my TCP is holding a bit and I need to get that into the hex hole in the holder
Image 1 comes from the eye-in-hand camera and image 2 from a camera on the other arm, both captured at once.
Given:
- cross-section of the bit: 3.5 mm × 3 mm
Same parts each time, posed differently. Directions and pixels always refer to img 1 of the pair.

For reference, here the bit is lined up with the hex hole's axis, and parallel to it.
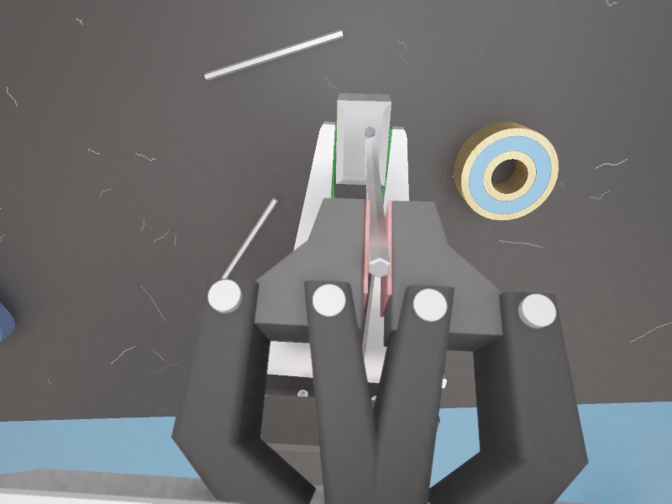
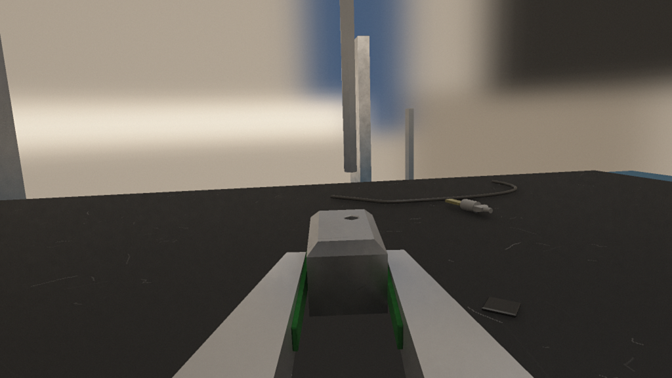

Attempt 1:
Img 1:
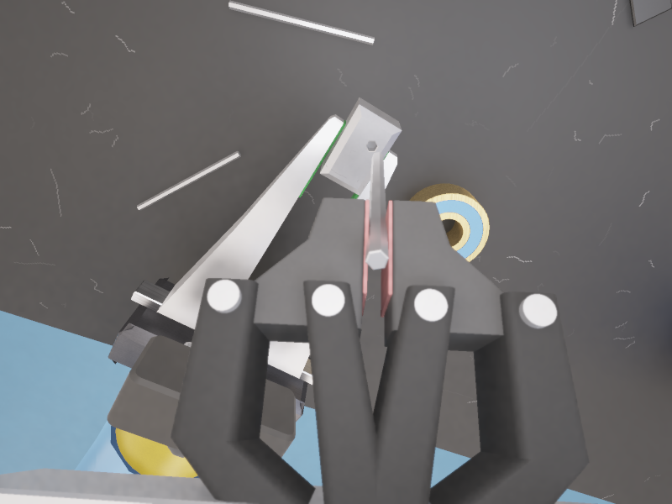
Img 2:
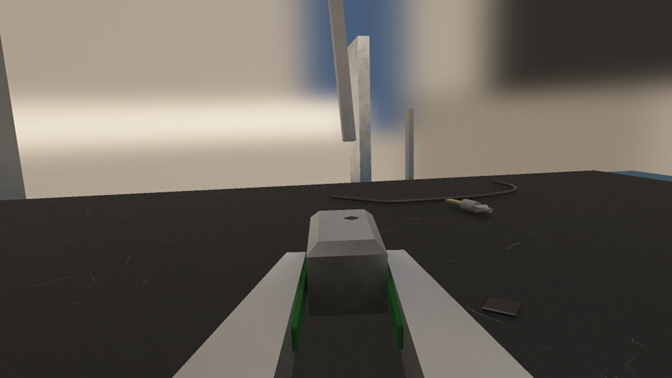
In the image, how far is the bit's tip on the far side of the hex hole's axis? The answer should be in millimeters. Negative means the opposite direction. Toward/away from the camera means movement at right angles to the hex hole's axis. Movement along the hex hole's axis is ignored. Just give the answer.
-1.8
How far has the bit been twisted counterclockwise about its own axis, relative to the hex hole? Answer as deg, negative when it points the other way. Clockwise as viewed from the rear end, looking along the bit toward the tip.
13
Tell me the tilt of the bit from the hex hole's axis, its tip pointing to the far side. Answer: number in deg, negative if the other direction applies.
5
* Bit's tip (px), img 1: (377, 157)
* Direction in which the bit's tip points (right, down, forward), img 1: [0.09, -0.43, 0.90]

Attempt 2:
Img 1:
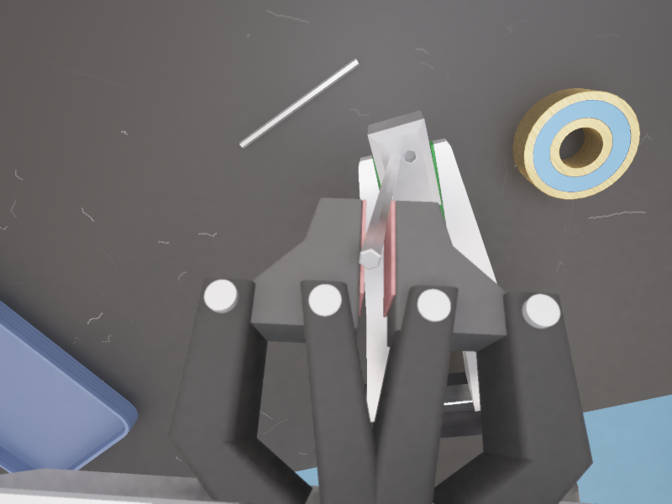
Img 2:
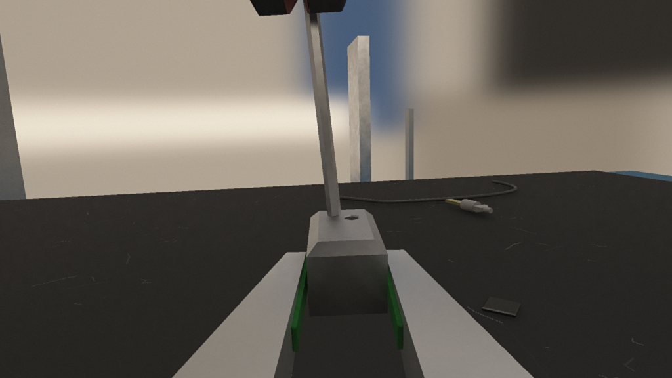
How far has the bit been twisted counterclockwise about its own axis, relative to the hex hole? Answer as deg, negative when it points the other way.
-22
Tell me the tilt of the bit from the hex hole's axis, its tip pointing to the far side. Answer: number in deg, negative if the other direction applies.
5
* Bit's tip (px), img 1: (395, 157)
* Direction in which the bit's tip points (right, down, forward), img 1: [0.18, -0.42, 0.89]

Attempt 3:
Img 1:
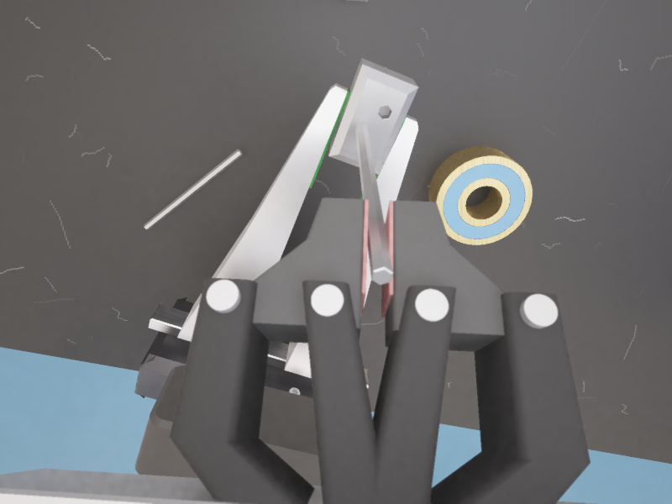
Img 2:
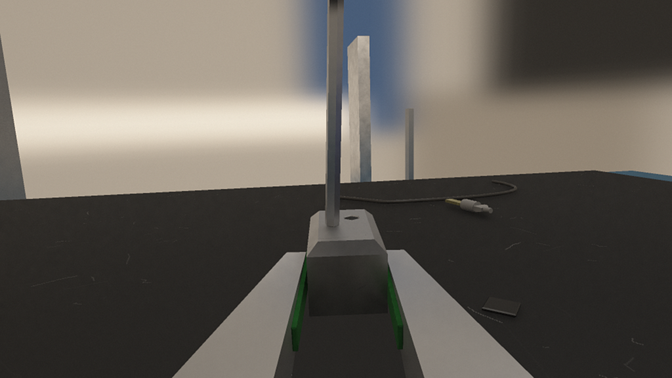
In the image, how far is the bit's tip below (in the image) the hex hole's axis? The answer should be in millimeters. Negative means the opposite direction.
3.9
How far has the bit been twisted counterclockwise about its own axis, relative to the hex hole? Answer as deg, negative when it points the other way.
12
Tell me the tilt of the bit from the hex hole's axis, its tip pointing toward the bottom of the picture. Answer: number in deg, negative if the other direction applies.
-3
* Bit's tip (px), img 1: (361, 127)
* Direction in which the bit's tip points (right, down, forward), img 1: [0.00, -0.58, 0.82]
